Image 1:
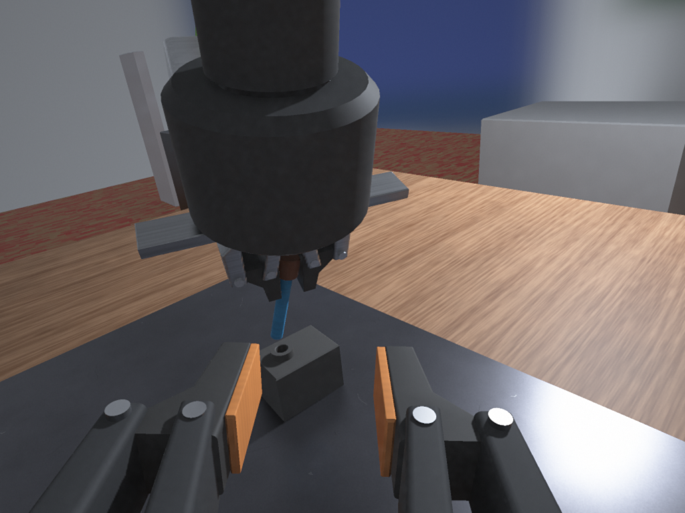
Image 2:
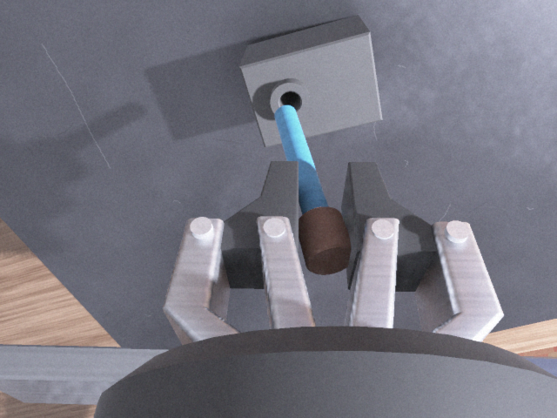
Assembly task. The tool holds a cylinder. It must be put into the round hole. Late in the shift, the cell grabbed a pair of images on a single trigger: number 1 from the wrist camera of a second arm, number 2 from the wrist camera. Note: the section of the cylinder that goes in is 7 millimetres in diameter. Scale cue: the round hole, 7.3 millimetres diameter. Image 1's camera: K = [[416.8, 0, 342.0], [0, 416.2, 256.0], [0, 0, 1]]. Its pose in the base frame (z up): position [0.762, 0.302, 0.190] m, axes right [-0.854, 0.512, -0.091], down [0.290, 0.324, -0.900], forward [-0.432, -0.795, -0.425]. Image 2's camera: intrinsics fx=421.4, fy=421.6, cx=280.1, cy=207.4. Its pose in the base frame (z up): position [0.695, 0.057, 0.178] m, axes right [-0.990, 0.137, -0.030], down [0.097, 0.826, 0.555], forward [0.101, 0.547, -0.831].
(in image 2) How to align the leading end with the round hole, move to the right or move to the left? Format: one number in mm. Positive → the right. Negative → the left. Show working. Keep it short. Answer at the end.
Leading end at (285, 114), round hole at (290, 102)
Gap along the axis ≈ 10.2 mm
Pushed straight in, it lands at (285, 103)
Its miss has a component of 4.2 px to the left
Scale that way ≈ 2.96 px/mm
Offset = 4.2 / 2.96 = 1.4 mm
Answer: +1.4
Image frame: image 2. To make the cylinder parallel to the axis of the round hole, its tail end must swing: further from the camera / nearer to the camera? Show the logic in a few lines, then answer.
Leading end at (285, 114)
50 mm back along its center line: (323, 237)
If it were straight, that would be at (280, 199)
The difference has a component of 43.2 px further from the camera
At about 3.56 px/mm, that's 43.2 / 3.56 = 12.1 mm
Its tail end leans asin(12.1 / 50) = 14° that way, so its leading end points nearer to the camera
Answer: nearer
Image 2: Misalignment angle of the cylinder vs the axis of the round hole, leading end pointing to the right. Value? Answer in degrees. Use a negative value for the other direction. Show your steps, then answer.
Leading end at (285, 114)
50 mm back along its center line: (323, 237)
If it were straight, that would be at (280, 199)
The difference has a component of 46.9 px to the right
At about 4.35 px/mm, that's 46.9 / 4.35 = 10.8 mm
Its tail end leans asin(10.8 / 50) = 12° that way, so its leading end points to the left
Answer: -12
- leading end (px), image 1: (276, 335)
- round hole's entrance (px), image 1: (281, 348)
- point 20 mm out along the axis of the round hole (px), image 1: (276, 320)
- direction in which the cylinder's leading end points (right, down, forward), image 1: [-0.20, 0.81, 0.55]
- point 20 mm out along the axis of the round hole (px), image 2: (289, 125)
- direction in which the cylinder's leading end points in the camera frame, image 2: [-0.18, -0.74, 0.65]
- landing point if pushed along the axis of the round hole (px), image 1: (279, 349)
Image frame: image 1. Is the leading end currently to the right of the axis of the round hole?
no
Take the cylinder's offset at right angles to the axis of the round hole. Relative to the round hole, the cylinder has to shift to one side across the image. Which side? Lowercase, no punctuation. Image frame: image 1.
right
